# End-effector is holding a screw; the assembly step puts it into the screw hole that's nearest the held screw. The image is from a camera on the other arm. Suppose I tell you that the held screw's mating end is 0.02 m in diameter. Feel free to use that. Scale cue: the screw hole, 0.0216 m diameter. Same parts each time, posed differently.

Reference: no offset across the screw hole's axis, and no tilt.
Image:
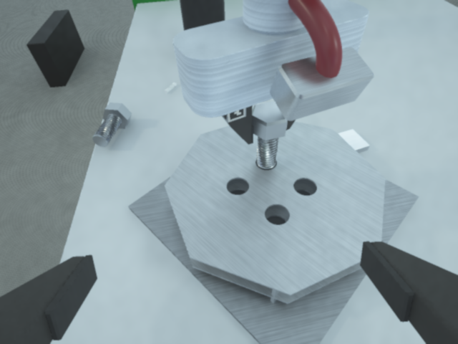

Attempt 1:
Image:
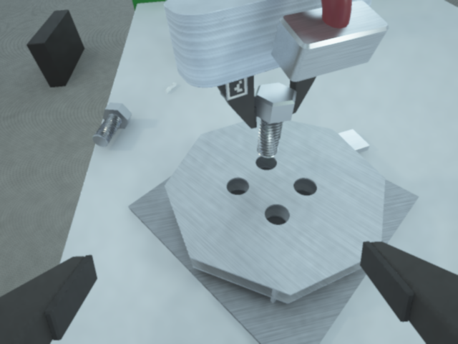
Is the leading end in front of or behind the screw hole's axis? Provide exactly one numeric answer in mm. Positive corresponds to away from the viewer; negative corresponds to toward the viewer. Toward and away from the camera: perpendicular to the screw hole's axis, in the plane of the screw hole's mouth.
-7.5
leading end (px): (267, 151)

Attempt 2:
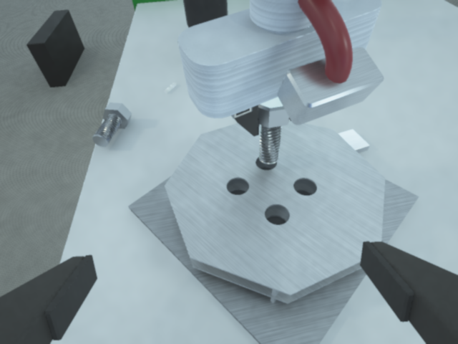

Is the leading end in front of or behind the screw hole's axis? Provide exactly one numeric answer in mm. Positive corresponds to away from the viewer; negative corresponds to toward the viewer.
-1.1
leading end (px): (268, 158)

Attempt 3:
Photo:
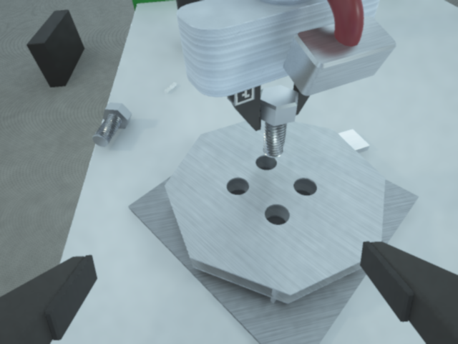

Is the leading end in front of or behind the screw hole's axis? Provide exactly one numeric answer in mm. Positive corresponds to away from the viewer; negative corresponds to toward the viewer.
-0.8
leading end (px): (273, 151)

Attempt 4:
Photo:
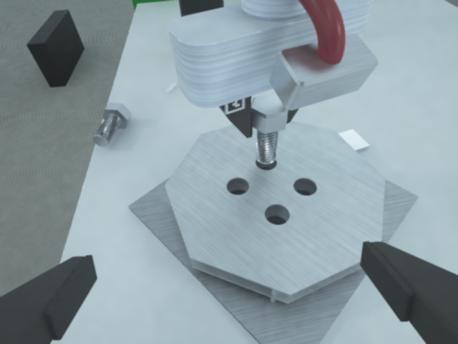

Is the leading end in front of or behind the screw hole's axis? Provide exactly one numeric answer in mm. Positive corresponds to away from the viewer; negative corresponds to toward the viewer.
-2.2
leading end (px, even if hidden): (265, 157)

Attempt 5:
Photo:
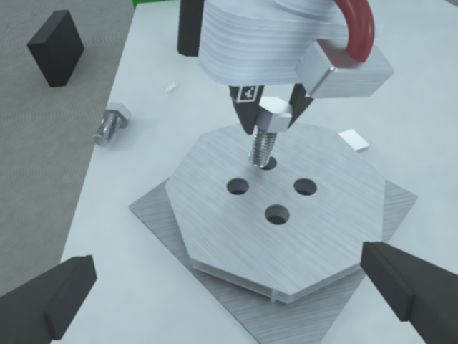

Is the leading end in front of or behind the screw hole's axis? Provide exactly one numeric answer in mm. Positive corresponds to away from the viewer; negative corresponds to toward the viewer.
-5.6
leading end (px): (257, 161)

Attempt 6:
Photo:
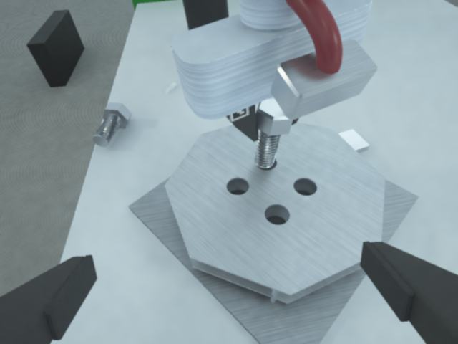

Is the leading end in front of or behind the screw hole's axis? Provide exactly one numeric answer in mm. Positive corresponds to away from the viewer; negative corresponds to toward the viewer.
-4.1
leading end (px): (263, 161)

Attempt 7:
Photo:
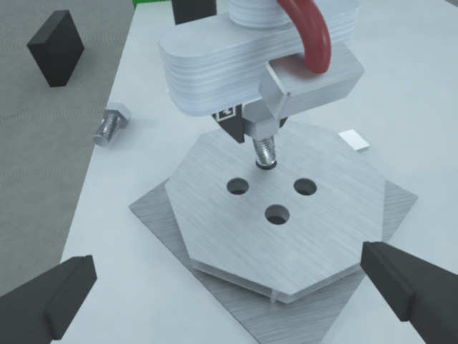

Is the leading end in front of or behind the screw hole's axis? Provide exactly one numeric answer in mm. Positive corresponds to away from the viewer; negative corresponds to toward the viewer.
-0.2
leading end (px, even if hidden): (266, 158)
